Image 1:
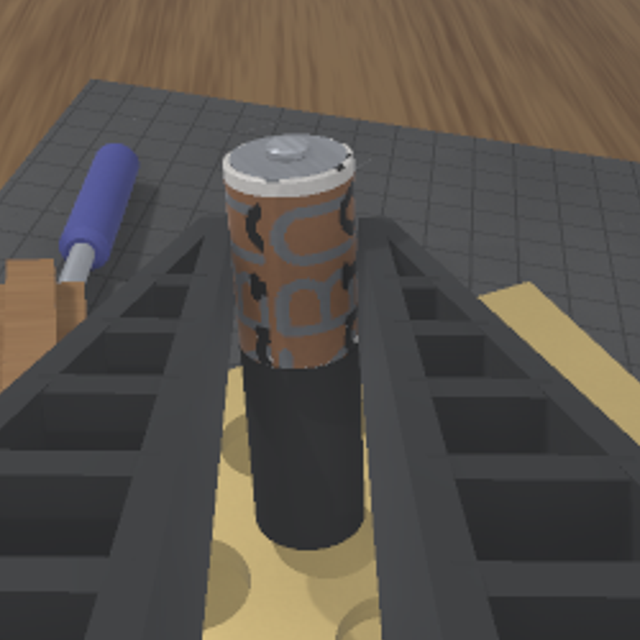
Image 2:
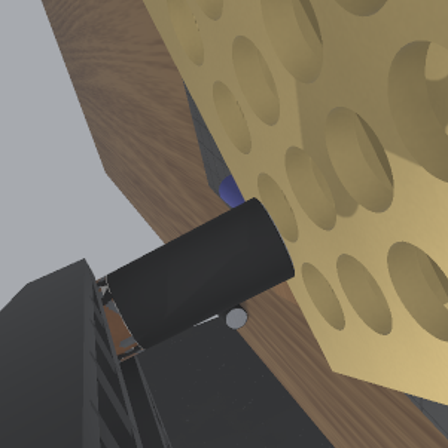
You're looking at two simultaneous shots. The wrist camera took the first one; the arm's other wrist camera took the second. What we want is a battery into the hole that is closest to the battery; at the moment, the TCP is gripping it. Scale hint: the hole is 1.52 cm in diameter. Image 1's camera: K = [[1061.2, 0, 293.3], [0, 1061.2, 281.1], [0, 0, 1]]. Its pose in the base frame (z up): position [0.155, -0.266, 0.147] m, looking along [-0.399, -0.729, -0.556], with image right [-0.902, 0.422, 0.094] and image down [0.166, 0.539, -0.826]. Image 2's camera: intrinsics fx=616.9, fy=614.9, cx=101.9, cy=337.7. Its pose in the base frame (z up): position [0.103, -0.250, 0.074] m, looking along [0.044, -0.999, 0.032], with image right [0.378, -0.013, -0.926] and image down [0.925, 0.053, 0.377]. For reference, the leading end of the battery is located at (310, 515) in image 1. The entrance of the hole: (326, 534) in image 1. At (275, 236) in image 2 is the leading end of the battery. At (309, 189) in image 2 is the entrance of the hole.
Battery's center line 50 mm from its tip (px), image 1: (287, 154)
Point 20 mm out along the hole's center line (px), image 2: (201, 246)
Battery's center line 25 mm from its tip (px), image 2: (137, 306)
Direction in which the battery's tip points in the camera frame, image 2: [0.87, -0.44, -0.20]
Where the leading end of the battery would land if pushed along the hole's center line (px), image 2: (328, 208)
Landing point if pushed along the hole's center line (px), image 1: (309, 561)
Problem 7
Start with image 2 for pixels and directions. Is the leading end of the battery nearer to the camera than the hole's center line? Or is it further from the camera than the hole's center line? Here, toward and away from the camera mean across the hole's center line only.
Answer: Nearer
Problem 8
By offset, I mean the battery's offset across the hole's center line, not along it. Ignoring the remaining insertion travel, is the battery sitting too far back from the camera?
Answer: No.
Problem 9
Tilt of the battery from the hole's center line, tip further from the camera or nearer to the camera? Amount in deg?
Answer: Nearer, 9°
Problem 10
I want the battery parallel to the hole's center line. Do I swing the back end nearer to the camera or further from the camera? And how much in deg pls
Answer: Nearer, 9°
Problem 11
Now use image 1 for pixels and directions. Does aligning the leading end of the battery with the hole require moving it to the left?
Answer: No
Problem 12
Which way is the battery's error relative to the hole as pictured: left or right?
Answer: Left
